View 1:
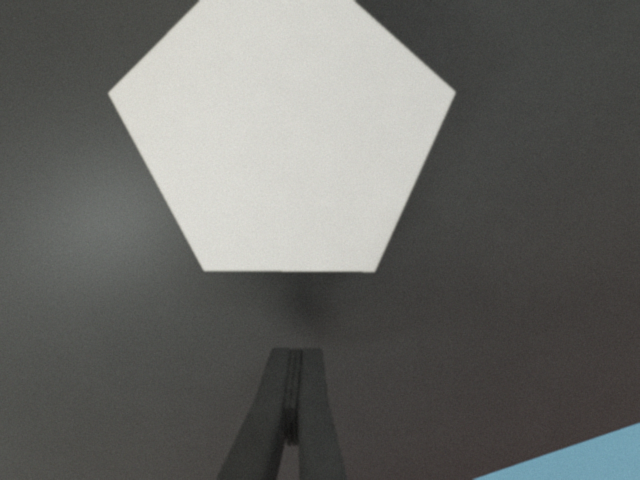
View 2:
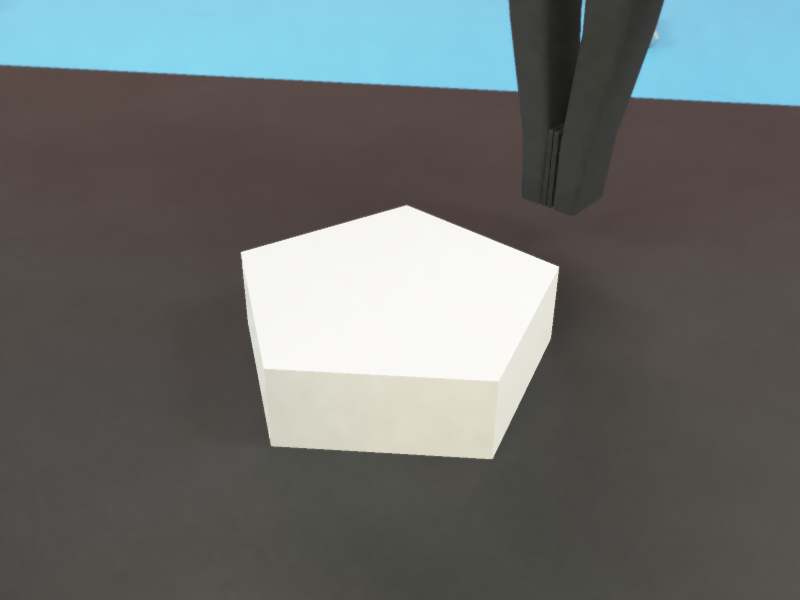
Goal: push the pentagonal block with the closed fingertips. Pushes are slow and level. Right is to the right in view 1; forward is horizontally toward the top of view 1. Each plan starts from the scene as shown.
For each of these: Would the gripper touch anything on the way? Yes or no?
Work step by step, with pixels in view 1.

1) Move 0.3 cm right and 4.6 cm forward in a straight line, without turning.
Path of the gripper's tip: (297, 366) to (303, 252)
Height above the table: 1.6 cm to 1.6 cm
After 3.4 cm, a finger hits the pentagonal block at (303, 270).
Answer: Yes

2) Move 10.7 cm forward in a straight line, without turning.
Path of the gripper's tip: (297, 366) to (284, 12)
Height above the table: 1.6 cm to 1.6 cm
After 3.4 cm, a finger hits the pentagonal block at (295, 270).
Answer: Yes

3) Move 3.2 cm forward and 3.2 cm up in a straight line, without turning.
Path of the gripper's tip: (297, 366) to (284, 369)
Height above the table: 1.6 cm to 4.9 cm
Nothing is in the way.
Answer: No

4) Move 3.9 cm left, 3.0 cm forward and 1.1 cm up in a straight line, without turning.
Path of the gripper's tip: (297, 366) to (161, 317)
Height above the table: 1.6 cm to 2.8 cm
Nothing is in the way.
Answer: No
